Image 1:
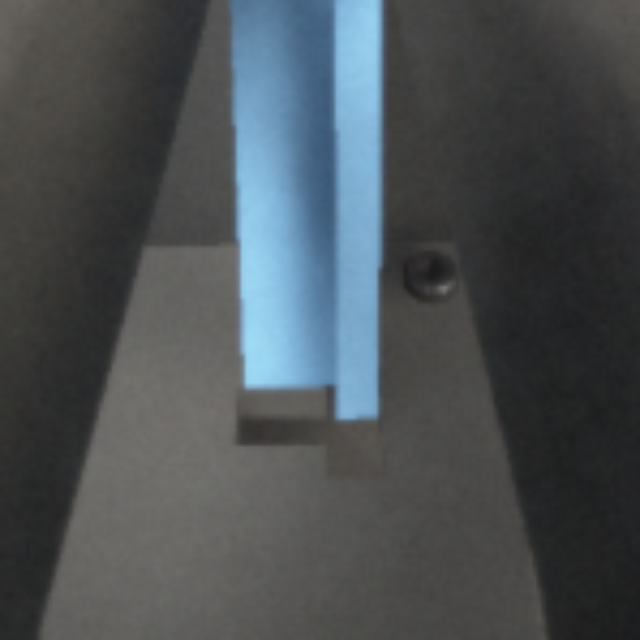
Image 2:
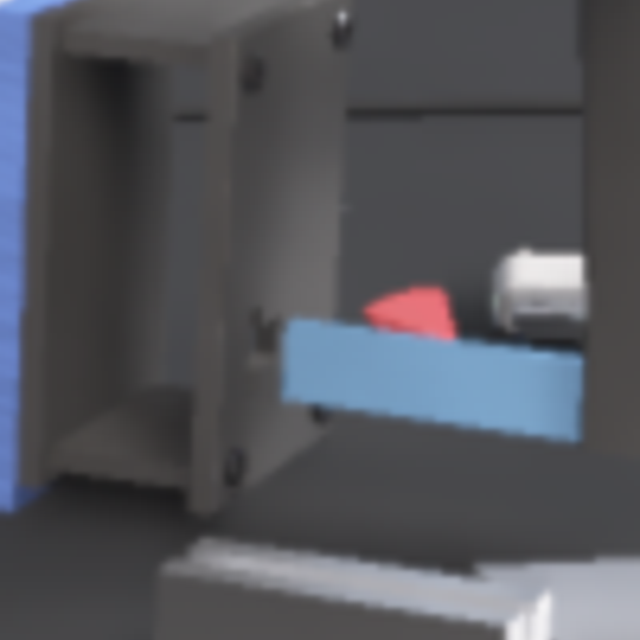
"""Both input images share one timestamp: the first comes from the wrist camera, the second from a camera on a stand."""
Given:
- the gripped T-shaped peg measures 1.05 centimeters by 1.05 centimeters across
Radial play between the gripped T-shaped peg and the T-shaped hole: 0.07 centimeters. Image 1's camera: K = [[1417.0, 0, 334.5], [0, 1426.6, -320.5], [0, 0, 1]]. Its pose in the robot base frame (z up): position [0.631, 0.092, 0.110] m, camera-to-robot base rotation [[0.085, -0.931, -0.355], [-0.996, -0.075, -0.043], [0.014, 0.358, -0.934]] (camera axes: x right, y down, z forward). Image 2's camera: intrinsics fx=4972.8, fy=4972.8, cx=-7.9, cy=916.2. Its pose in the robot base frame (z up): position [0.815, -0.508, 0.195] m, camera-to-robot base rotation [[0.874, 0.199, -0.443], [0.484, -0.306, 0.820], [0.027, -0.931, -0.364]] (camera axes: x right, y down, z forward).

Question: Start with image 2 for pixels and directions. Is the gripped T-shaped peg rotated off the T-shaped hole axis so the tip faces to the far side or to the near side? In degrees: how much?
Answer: 0 degrees
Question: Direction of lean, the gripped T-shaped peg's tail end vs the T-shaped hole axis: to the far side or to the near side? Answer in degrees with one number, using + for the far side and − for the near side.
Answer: 0
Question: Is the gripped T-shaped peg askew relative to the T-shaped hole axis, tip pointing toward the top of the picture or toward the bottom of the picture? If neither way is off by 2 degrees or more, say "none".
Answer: none
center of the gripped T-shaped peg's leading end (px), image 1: (310, 366)
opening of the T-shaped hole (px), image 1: (308, 414)
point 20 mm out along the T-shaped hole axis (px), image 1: (304, 218)
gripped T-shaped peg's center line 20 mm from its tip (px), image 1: (307, 164)
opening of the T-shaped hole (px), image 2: (263, 345)
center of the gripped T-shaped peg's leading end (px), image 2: (296, 352)
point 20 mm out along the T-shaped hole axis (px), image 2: (403, 364)
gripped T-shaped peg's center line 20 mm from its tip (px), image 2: (437, 371)
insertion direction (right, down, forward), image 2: [-0.92, -0.17, 0.36]
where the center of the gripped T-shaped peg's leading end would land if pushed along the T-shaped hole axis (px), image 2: (263, 347)
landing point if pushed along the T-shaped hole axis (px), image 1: (311, 411)
